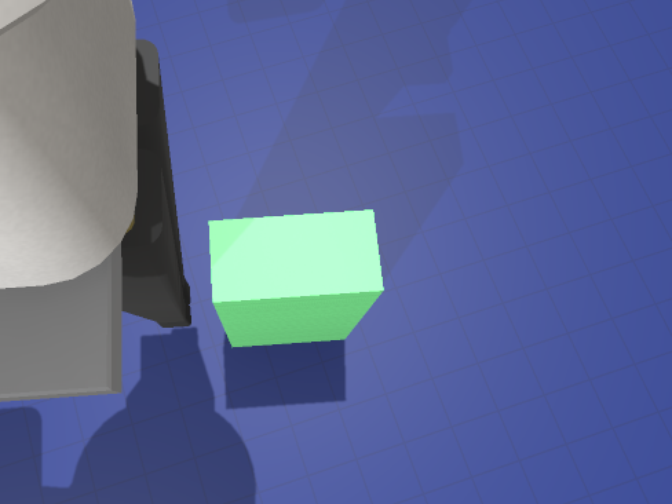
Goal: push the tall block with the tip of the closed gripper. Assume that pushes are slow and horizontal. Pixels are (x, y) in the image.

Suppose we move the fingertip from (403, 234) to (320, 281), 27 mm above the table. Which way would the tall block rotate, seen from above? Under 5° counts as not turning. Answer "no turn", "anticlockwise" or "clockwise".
no turn
